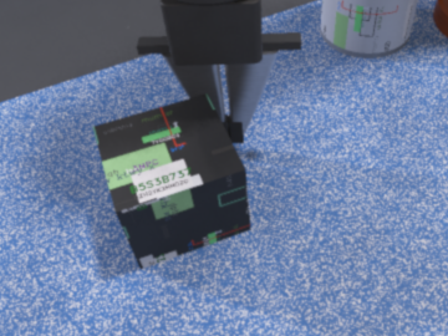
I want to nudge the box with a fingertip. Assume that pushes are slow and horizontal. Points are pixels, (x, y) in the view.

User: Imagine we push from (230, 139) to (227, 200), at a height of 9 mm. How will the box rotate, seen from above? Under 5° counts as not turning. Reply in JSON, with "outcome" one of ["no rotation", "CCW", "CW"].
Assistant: {"outcome": "CW"}

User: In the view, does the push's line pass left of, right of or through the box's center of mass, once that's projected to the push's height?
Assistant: Right of it
